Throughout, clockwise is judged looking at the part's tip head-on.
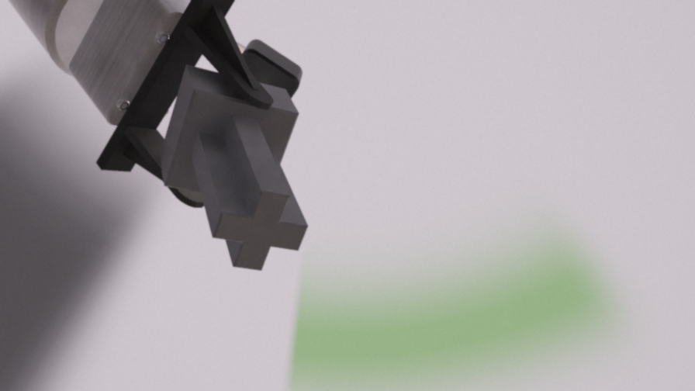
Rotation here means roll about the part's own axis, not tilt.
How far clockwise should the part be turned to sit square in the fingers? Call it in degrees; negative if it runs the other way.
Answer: 13
